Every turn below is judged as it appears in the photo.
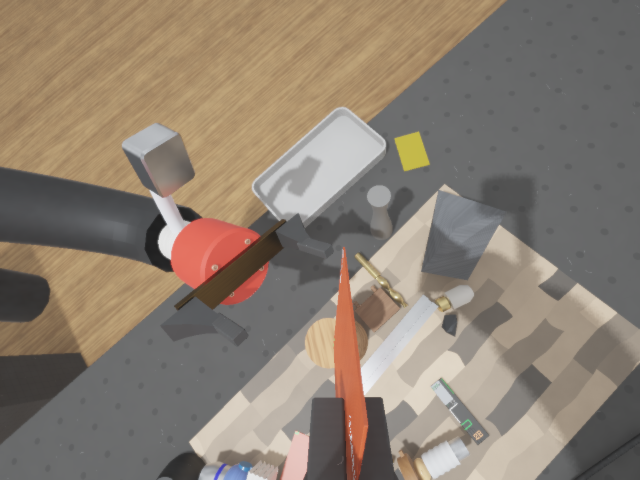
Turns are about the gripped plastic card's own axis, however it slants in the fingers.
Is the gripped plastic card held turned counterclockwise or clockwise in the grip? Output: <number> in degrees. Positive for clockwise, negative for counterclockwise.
7.0

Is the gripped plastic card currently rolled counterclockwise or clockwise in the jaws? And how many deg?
7.0 degrees clockwise
